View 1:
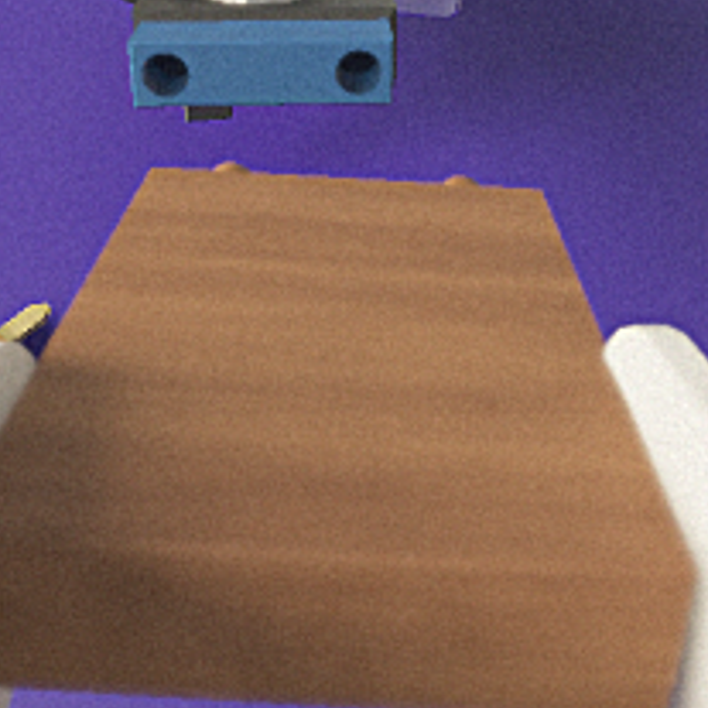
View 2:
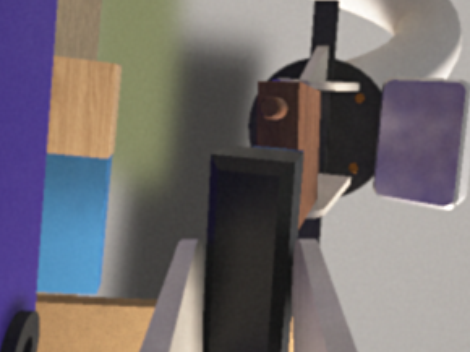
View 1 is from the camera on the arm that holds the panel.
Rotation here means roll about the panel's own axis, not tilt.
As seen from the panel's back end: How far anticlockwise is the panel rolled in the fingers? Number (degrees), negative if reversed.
-3.3
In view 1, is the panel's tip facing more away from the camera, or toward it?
away
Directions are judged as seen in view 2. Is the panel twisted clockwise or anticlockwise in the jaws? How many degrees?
3.3 degrees anticlockwise
